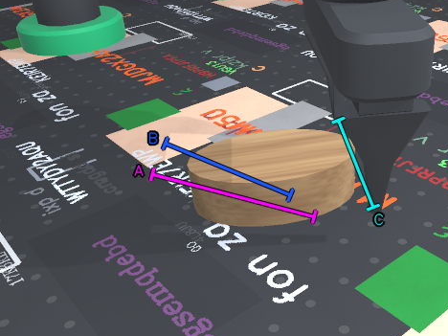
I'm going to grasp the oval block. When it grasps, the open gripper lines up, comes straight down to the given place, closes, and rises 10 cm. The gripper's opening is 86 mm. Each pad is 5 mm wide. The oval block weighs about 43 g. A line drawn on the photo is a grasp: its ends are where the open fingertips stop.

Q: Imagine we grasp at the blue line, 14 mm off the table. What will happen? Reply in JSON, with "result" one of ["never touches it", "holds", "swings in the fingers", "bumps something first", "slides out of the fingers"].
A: {"result": "bumps something first"}
